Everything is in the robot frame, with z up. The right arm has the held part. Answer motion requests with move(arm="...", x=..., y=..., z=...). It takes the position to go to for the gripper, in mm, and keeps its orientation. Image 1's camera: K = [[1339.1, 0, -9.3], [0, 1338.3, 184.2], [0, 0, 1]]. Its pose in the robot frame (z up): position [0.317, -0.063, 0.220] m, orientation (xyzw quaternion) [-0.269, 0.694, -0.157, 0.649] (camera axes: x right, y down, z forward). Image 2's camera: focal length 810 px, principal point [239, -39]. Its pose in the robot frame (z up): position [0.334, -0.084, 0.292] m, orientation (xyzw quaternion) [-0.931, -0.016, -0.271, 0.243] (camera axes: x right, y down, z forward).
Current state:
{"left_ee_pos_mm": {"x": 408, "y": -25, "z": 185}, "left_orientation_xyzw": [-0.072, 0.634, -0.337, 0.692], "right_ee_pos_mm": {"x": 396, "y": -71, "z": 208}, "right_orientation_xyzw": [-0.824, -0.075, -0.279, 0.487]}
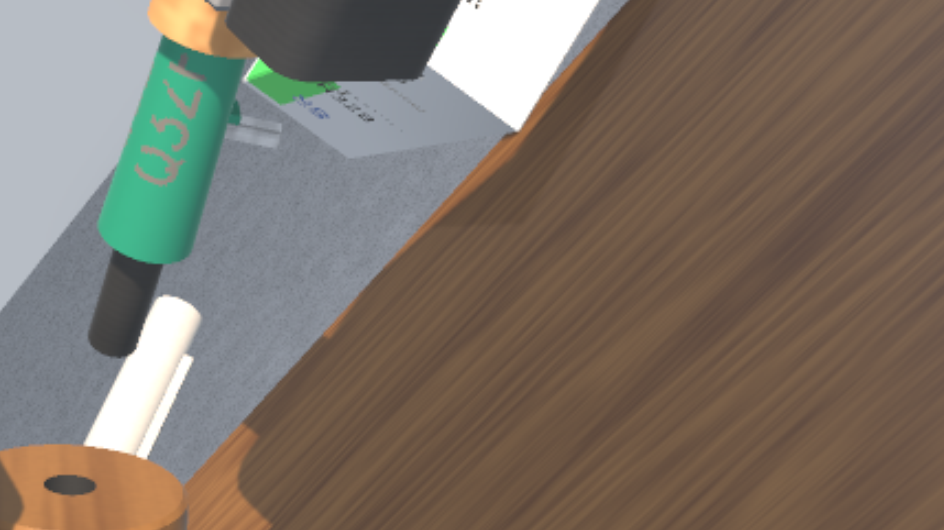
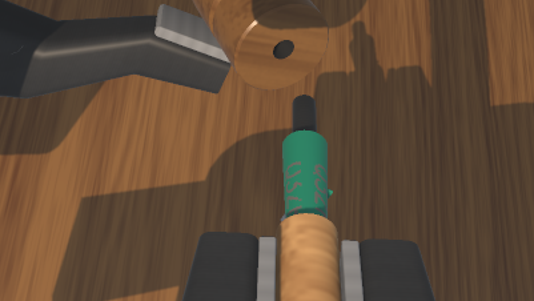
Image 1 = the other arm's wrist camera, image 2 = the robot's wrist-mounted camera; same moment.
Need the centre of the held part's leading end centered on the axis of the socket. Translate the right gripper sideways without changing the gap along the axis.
move(arm="right", x=396, y=-70, z=210)
